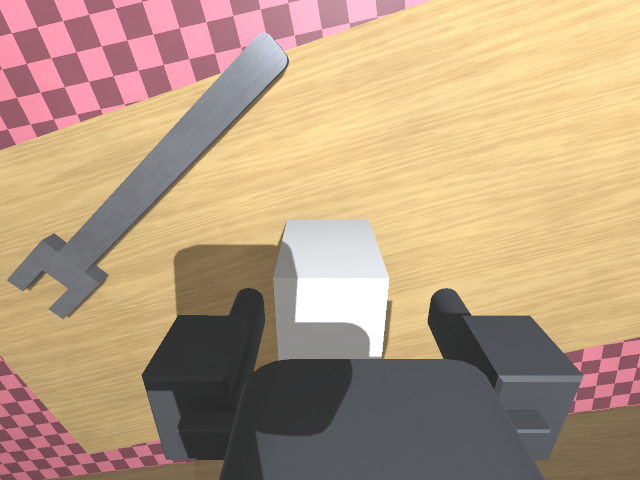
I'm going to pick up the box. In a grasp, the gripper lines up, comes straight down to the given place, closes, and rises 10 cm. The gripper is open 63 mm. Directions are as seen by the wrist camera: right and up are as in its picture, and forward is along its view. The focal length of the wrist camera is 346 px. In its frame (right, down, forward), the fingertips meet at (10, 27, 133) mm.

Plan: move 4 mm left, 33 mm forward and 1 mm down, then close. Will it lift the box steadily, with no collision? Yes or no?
Yes

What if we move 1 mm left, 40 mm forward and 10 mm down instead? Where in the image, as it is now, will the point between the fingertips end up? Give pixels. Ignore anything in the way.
(338, 312)

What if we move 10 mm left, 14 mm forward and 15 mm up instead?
(321, 267)

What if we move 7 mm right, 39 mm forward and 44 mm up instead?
(354, 204)

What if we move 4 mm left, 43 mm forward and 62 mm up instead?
(332, 169)

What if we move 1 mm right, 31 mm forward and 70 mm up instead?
(344, 148)

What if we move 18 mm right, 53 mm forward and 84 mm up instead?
(373, 132)

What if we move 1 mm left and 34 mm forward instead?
(338, 295)

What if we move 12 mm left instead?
(314, 309)
